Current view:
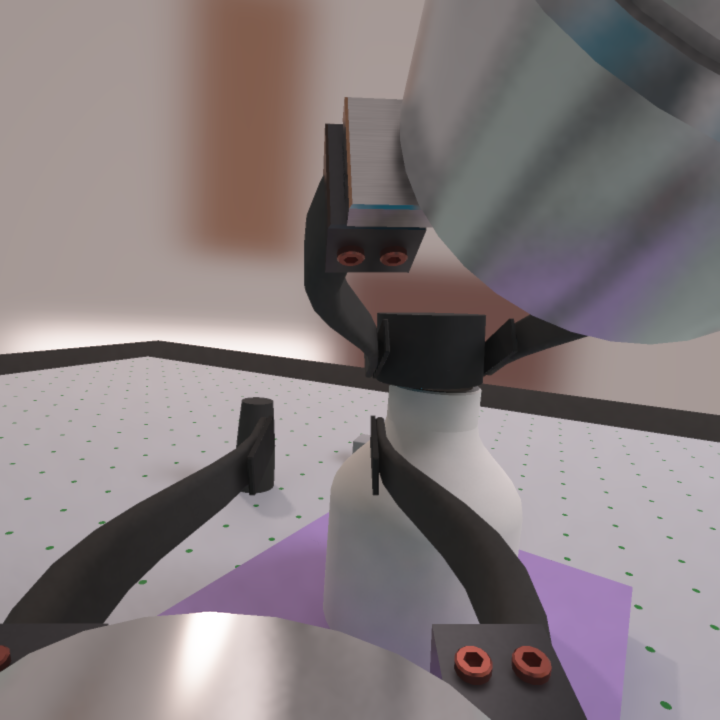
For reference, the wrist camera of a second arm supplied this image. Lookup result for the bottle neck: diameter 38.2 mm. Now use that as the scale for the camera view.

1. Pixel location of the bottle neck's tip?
(435, 383)
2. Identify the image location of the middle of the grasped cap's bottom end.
(428, 379)
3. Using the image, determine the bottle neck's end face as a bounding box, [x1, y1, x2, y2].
[391, 375, 479, 393]
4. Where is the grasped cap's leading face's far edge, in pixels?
(429, 372)
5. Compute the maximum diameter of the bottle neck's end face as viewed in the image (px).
88
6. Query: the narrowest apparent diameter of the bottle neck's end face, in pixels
15
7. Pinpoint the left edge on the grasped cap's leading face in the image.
(376, 377)
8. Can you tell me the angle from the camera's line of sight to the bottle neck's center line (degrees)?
80
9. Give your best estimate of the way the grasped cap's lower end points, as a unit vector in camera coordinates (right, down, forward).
[-0.02, 0.99, 0.12]
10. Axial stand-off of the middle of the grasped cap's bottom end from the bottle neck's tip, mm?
1.4 mm
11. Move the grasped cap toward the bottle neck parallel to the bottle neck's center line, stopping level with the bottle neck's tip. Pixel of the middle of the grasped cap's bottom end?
(428, 383)
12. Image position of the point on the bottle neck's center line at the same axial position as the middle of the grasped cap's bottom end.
(435, 380)
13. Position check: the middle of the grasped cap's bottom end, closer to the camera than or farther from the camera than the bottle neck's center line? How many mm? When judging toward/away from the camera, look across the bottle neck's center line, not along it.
Can't tell exactly from this view: probably between 6.0 mm closer and 5.0 mm farther. A closer look or another angle would help.
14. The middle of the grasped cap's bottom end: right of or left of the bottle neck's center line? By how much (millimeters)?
2.8 mm left
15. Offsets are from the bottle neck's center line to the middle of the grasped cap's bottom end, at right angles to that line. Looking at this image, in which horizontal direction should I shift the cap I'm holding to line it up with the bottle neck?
To the right.
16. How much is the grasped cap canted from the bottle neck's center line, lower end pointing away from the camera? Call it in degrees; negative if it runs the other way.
-1
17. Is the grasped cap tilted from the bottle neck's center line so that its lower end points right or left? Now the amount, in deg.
3° right
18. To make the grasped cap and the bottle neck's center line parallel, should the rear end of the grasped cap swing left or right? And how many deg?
3° right
